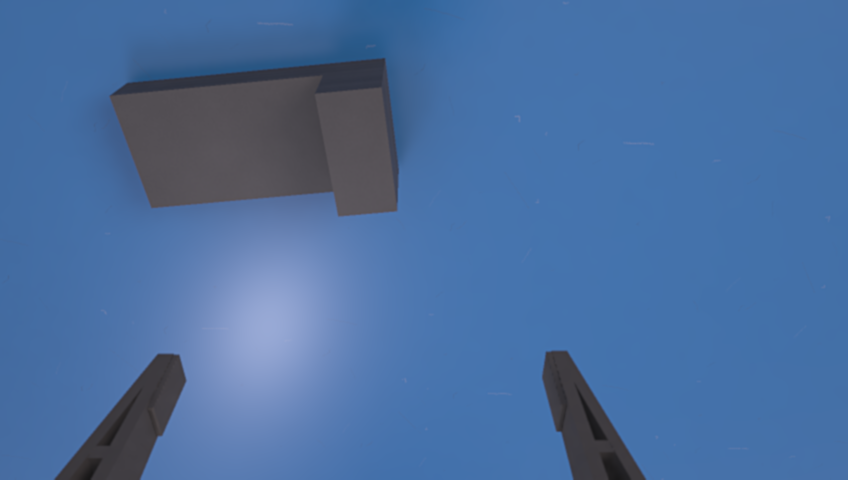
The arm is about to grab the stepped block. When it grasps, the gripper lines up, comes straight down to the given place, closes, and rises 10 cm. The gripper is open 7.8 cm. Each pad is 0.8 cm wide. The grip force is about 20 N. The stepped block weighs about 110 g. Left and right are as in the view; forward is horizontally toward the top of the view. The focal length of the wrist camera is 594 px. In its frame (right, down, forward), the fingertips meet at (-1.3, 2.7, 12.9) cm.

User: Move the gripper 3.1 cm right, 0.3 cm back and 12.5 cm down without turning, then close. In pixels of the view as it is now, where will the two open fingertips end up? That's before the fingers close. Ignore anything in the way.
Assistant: (364, 149) and (559, 149)

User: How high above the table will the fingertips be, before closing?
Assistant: 2.9 cm

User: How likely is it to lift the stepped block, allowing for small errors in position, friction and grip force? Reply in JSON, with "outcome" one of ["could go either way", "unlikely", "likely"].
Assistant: {"outcome": "unlikely"}
